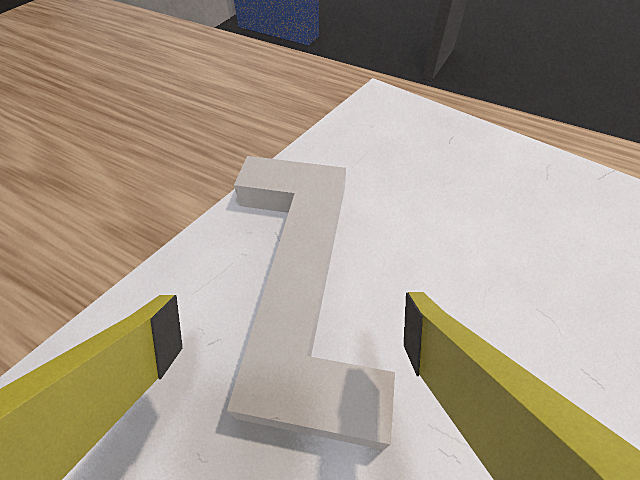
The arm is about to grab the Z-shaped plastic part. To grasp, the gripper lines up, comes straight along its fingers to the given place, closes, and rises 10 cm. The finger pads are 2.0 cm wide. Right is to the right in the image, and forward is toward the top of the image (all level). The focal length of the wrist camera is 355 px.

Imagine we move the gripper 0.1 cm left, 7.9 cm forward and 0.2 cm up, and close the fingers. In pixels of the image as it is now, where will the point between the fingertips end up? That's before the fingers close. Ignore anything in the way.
(298, 159)

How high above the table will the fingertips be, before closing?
5.6 cm

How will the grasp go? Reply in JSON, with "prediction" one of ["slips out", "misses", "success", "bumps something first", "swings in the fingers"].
{"prediction": "misses"}
